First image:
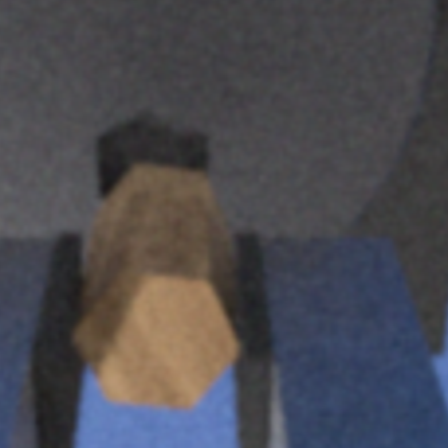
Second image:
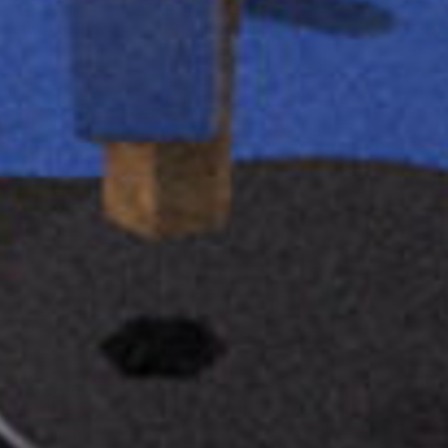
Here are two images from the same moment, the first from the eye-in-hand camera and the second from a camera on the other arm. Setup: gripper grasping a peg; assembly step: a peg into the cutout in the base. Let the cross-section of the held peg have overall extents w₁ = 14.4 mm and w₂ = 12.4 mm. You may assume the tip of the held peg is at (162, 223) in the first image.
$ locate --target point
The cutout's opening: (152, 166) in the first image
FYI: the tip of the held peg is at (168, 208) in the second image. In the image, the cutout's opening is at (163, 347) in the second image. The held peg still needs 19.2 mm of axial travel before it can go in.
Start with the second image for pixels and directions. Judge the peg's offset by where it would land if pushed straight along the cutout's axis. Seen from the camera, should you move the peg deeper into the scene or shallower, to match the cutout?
Deeper

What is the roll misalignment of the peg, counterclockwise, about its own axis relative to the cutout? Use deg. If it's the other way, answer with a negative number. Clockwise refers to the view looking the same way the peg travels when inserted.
+23

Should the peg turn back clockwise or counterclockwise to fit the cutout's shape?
clockwise

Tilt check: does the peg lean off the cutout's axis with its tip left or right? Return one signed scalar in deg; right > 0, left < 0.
-2
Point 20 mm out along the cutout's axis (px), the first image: (147, 235)
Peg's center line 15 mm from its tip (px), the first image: (159, 282)
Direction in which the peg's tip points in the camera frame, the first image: [0.00, -0.42, 0.91]
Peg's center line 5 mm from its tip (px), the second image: (168, 168)
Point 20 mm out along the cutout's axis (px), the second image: (159, 194)
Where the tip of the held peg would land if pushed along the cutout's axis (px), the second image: (171, 355)
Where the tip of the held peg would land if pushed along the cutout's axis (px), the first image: (165, 158)

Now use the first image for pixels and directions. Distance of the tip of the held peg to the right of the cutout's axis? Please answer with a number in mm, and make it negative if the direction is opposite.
+1.5

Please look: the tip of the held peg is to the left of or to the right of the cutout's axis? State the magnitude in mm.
1.5 mm right
